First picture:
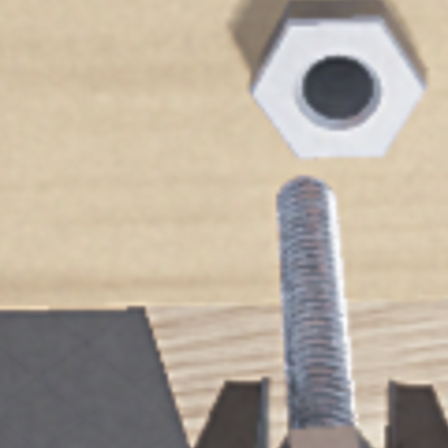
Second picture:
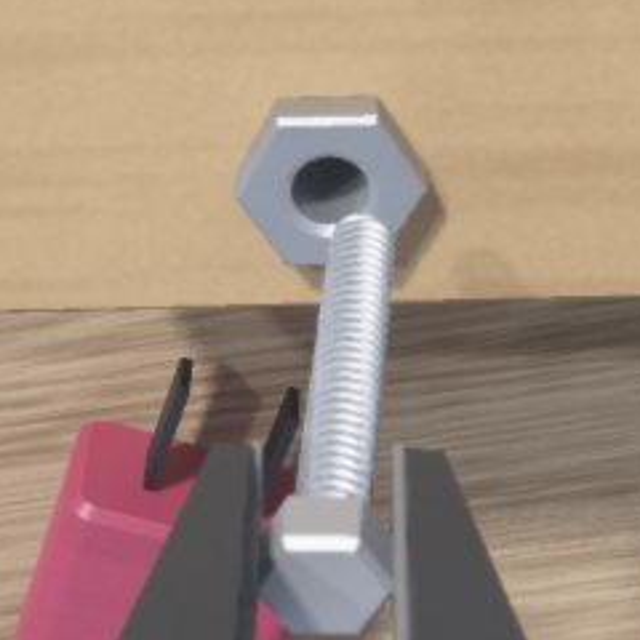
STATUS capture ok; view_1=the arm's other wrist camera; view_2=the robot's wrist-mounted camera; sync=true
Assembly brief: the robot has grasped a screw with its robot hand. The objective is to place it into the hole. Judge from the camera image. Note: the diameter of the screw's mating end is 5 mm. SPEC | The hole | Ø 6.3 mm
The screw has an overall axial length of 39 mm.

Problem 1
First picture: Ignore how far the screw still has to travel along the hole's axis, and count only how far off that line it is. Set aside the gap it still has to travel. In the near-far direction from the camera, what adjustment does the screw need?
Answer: Move it nearer the camera.
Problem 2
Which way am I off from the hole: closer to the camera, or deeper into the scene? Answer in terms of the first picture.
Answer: Deeper into the scene.
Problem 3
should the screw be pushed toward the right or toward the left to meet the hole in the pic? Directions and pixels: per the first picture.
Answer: toward the right
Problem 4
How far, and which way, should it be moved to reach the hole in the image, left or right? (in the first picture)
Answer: 2 mm right
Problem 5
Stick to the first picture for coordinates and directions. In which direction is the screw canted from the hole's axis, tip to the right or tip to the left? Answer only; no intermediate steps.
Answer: left
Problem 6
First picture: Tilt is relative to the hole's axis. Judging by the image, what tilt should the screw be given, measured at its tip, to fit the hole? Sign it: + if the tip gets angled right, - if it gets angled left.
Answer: 4°
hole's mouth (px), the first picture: (337, 91)
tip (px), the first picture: (305, 198)
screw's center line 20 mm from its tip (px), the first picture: (315, 343)
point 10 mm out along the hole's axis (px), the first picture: (336, 152)
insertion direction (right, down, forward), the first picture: [0.00, -0.66, 0.75]
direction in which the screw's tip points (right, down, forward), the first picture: [-0.06, -0.66, 0.75]
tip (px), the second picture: (363, 240)
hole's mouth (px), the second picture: (330, 195)
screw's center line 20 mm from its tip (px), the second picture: (344, 402)
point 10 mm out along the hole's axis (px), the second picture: (328, 264)
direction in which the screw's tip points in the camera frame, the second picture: [0.06, -0.66, 0.75]
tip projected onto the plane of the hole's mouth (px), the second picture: (362, 158)
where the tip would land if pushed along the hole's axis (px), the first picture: (308, 125)
